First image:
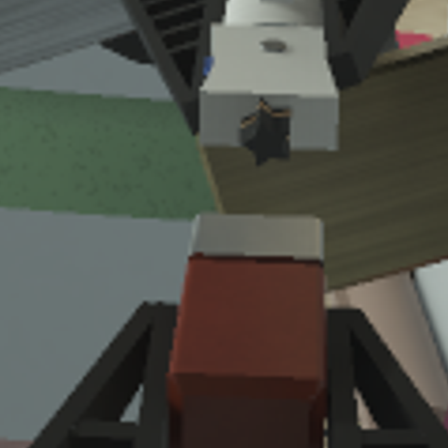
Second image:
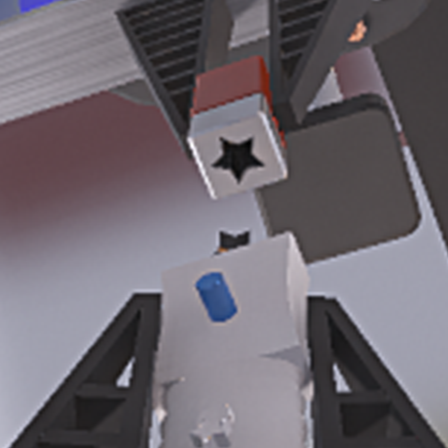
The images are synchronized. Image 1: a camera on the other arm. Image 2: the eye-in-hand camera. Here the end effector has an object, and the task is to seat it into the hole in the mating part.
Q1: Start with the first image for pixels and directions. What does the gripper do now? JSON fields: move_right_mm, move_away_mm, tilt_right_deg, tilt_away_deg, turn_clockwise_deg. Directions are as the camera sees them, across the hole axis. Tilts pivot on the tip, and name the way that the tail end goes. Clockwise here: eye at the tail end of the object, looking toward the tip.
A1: {"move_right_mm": 0.0, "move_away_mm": -0.1, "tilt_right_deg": 0, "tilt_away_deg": 0, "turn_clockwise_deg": 0}
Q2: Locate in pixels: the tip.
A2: (266, 145)
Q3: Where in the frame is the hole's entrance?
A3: (257, 266)
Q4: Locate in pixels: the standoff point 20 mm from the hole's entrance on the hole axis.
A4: (265, 161)
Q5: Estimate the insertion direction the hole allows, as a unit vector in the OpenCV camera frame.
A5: [0.00, 0.27, -0.96]
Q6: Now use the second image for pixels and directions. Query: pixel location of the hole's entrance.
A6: (238, 158)
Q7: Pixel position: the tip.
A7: (235, 247)
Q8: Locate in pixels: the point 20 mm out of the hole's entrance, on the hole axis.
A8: (236, 231)
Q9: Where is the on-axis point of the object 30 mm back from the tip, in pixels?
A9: (231, 421)
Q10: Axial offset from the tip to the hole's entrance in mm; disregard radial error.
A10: 23.8 mm
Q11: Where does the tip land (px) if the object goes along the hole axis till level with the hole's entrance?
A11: (237, 157)
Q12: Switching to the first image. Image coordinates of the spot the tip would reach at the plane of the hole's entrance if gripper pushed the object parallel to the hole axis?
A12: (257, 267)
